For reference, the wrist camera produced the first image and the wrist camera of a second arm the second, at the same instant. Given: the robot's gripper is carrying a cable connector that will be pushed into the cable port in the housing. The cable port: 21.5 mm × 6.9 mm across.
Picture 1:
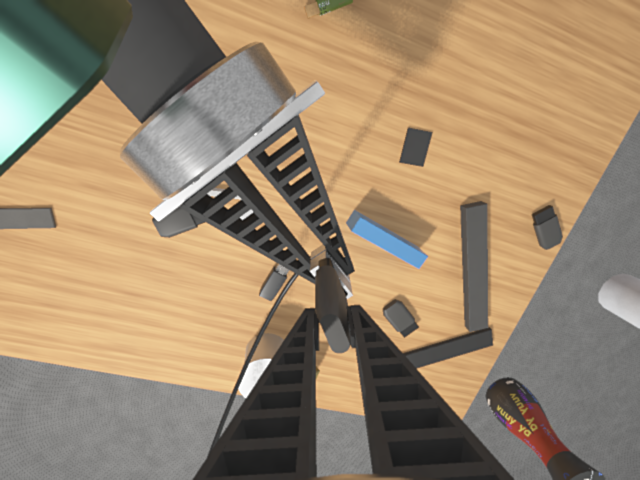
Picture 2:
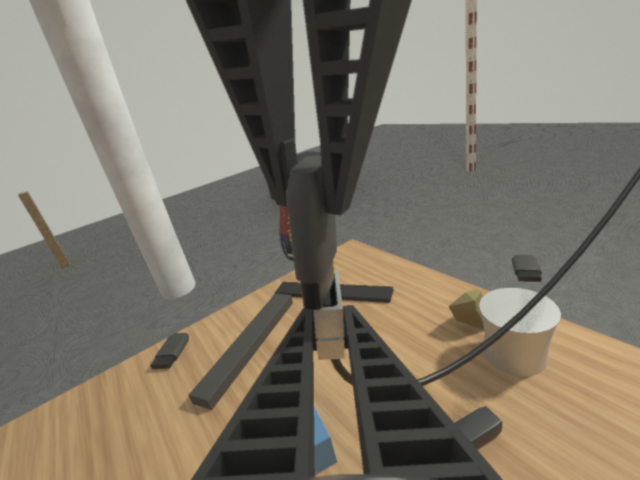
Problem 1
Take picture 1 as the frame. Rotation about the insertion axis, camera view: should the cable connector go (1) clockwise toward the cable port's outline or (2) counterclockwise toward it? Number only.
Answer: 2

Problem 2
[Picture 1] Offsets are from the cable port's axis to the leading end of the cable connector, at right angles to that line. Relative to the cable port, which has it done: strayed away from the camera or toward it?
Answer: toward

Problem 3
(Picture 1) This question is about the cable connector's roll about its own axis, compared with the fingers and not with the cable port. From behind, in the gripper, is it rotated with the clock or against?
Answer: against

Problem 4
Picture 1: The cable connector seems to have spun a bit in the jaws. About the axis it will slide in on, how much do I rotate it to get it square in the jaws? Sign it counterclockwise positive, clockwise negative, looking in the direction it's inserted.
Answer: -16°

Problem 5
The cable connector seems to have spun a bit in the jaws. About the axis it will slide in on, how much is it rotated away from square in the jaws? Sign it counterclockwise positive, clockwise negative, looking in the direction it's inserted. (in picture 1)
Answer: 16°
